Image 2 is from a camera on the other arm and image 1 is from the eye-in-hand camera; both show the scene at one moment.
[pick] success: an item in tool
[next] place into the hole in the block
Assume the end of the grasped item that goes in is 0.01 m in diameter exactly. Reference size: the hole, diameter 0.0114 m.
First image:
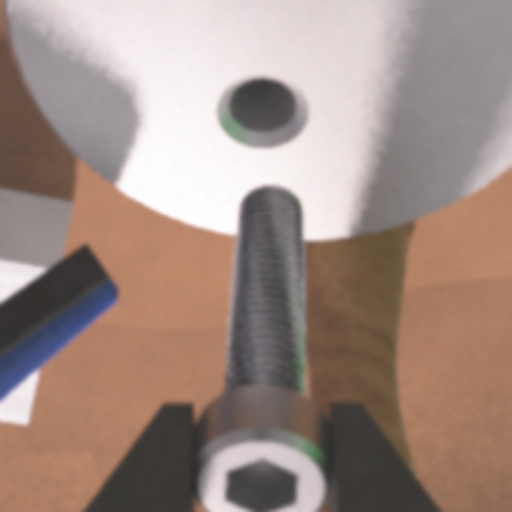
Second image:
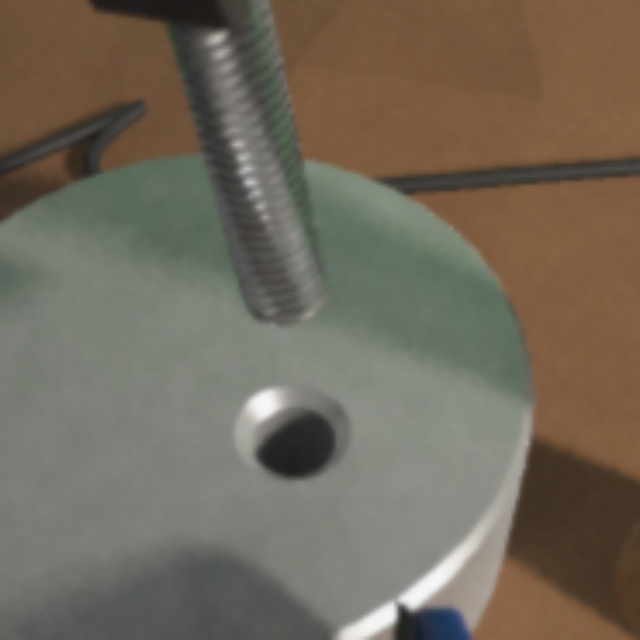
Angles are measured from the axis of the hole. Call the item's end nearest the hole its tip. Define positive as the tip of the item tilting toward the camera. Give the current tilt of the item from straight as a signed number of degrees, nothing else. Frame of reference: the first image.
-7.1

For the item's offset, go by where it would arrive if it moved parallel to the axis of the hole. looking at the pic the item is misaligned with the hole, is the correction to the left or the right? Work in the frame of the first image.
to the left

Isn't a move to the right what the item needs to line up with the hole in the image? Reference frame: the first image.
No

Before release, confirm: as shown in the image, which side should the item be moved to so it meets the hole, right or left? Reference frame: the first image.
Left
